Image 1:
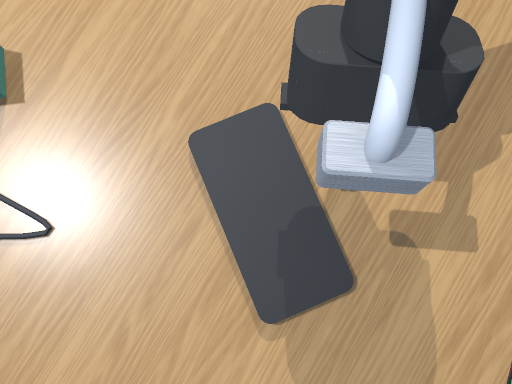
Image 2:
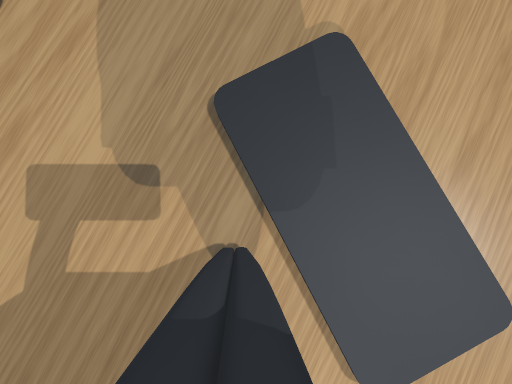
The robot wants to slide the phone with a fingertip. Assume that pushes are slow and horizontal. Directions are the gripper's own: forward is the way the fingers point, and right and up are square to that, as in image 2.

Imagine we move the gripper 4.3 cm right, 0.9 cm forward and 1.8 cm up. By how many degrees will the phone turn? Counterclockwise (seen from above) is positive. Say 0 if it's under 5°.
0

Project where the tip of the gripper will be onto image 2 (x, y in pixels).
[333, 215]
